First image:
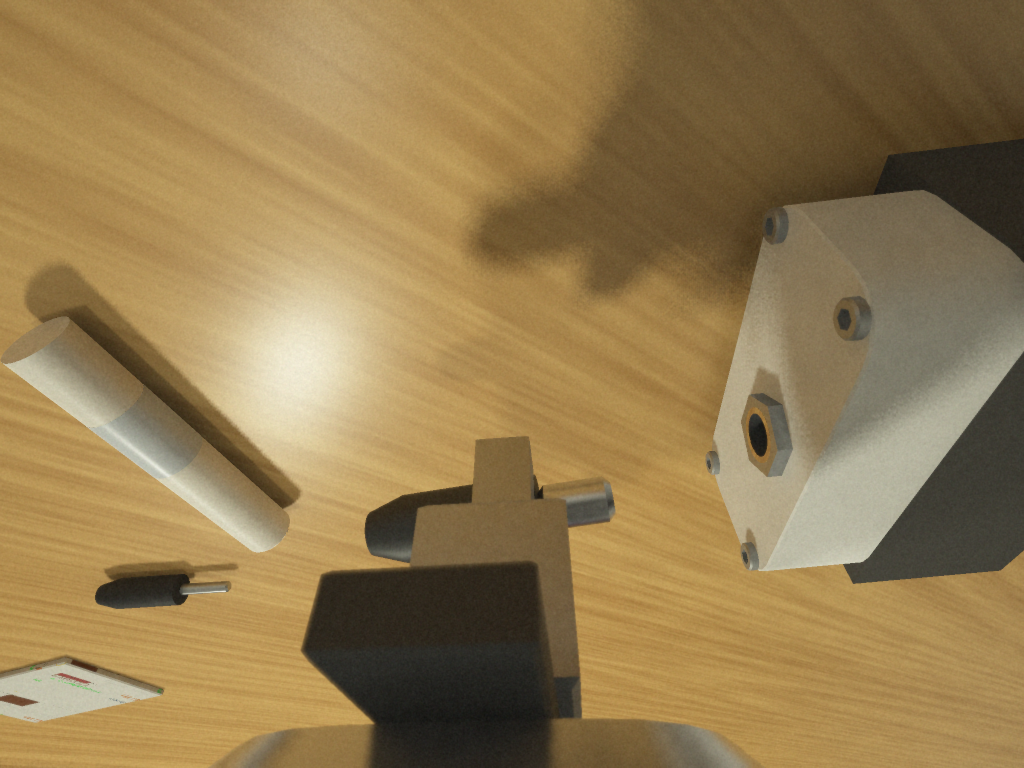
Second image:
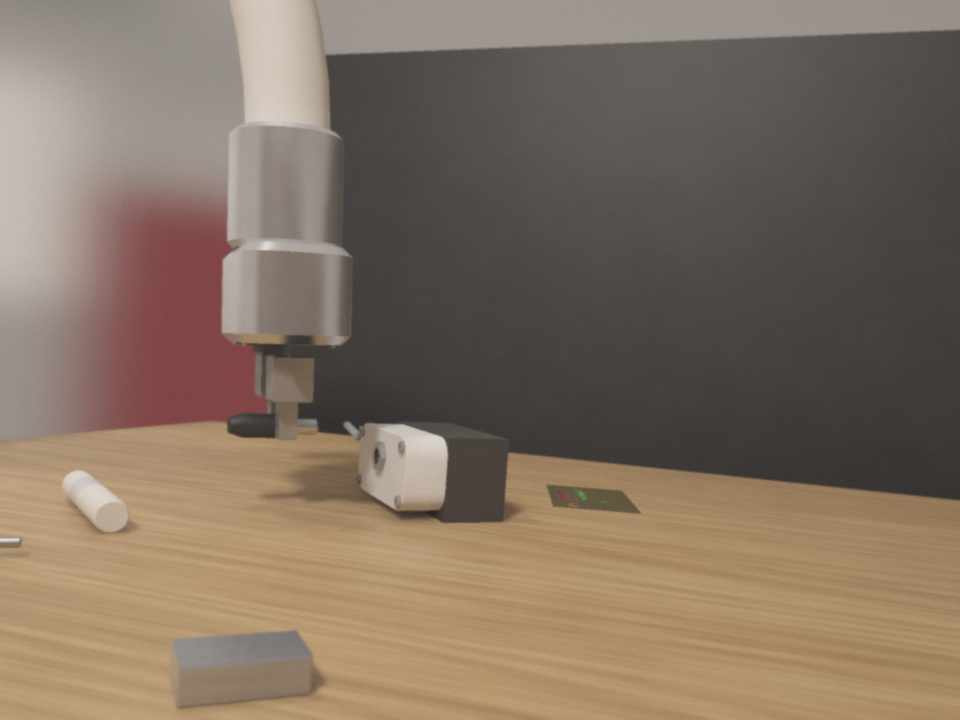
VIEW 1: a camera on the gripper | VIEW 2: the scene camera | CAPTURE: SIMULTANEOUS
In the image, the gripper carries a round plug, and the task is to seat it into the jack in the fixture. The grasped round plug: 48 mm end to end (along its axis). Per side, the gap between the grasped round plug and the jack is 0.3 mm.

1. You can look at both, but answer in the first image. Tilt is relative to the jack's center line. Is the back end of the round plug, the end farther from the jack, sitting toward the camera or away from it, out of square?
Away from it
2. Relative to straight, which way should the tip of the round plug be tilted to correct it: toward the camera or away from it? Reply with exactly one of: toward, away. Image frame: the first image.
away
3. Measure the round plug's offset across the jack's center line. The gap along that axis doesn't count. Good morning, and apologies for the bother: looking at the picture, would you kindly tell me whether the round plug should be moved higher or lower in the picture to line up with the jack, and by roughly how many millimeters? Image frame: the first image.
Higher, by 9.5 mm
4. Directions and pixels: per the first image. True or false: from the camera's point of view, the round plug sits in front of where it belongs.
True
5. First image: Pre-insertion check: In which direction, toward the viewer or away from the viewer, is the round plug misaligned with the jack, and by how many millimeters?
Toward the viewer, 12.1 mm
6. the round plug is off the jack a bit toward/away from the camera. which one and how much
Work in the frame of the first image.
toward, 12.1 mm
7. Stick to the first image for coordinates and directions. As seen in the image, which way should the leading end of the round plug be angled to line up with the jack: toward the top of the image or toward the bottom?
bottom
